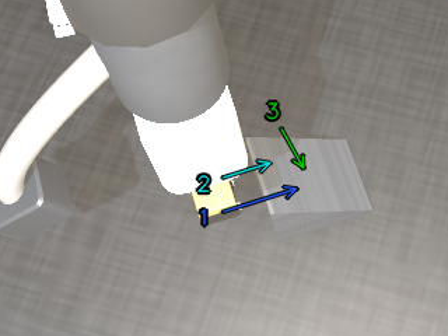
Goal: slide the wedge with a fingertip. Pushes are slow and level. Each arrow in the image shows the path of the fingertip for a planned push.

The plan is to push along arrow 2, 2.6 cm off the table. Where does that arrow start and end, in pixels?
From (222, 177) to (269, 163)

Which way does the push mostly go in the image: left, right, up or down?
right

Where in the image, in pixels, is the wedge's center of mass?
(297, 185)

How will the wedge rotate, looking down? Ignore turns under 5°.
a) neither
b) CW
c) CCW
b
